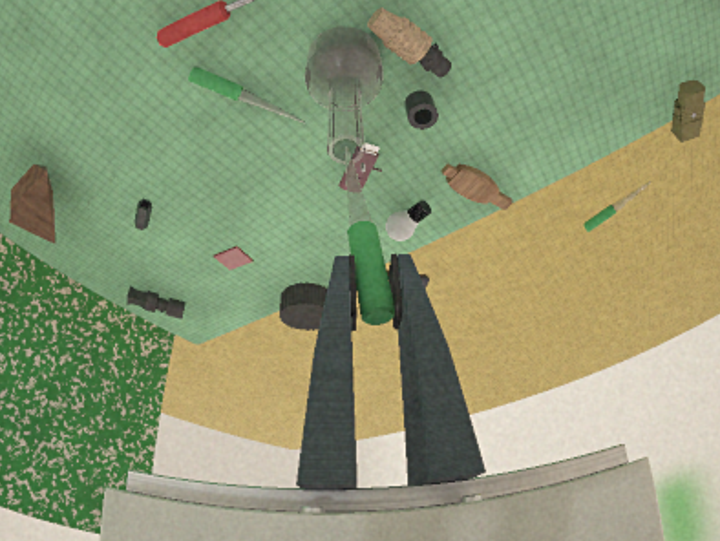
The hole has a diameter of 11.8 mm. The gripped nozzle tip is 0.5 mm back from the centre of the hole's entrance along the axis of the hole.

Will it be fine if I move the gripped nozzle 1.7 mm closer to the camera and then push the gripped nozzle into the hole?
No. That move goes the wrong way. Swing the gripped nozzle's rear end 6° left, pivoting on its tip. Move the gripped nozzle 1.7 mm farther from the camera. Then slide it straight in.
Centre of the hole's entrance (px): [346, 150]
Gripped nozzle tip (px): [346, 147]
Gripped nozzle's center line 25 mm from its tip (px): [353, 186]
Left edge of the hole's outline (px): [332, 150]
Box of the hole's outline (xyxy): [332, 139, 359, 160]
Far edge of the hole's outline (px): [346, 160]
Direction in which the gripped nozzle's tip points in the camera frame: [-0.13, -0.73, 0.67]
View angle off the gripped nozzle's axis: 38°
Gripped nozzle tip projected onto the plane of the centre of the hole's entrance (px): [346, 146]
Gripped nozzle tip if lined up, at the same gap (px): [346, 150]
